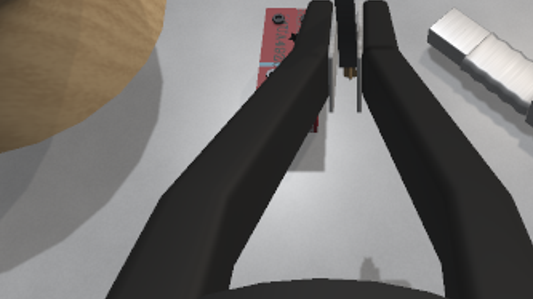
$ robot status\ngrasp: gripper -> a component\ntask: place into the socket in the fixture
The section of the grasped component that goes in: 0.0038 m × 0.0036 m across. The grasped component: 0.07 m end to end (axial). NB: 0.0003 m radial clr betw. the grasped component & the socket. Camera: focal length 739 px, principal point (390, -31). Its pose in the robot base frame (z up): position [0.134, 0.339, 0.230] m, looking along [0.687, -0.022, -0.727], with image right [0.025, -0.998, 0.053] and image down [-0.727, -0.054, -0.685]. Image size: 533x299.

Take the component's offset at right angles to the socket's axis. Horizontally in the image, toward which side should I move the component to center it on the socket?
The left.
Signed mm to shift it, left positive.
16.9 mm
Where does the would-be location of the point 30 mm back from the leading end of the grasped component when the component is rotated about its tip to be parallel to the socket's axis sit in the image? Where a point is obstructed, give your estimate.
(352, 7)
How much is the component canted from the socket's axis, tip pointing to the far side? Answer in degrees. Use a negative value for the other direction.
0
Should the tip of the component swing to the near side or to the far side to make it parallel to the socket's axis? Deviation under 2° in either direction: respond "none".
none
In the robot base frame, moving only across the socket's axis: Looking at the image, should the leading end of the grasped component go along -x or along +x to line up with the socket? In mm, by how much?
+x, 34.2 mm
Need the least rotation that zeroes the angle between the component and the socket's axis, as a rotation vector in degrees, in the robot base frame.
[3, 0, 0]
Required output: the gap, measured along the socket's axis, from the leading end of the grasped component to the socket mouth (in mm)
27.9 mm
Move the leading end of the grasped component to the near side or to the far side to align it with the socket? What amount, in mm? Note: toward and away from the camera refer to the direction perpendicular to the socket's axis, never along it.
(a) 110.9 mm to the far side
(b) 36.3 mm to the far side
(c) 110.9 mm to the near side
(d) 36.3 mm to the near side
b
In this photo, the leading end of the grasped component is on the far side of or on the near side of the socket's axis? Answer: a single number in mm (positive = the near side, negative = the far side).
+36.3
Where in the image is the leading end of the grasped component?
(350, 75)
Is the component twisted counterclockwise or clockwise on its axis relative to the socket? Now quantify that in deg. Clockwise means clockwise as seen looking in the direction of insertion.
Hard to tell from this view: somewhere between 16° clockwise and 27° counterclockwise. I'd look again from closer, or from another side.
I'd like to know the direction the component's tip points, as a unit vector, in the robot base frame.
[0.01, -0.06, -1.00]
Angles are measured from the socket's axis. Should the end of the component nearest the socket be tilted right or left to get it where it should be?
left
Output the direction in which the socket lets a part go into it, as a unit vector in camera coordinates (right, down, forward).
[-0.05, 0.68, 0.73]
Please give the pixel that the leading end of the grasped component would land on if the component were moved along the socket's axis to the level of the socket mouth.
(349, 126)
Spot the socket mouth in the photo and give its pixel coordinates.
(295, 37)
